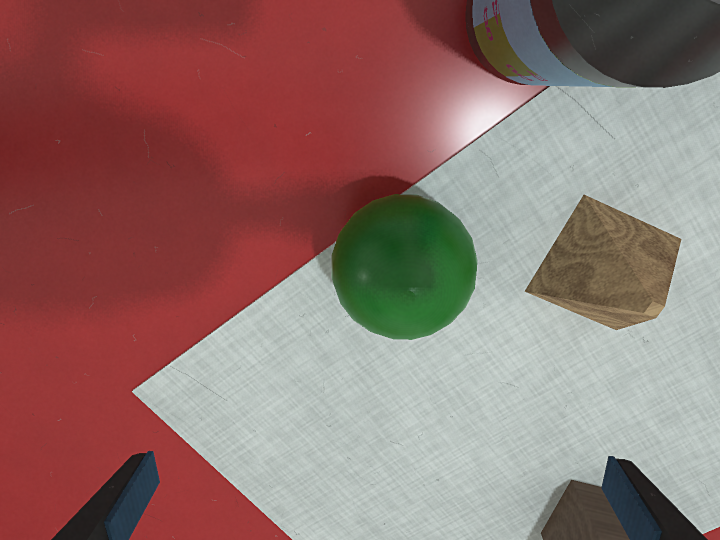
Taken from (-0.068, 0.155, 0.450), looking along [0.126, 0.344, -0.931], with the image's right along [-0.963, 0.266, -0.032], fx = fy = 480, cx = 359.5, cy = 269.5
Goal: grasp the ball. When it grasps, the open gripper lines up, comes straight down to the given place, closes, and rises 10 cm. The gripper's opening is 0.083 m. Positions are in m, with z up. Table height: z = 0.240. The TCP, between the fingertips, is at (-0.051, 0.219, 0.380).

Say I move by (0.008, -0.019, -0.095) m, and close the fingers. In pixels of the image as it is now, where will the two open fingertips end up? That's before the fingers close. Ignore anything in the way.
(227, 234) and (458, 233)

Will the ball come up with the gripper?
No
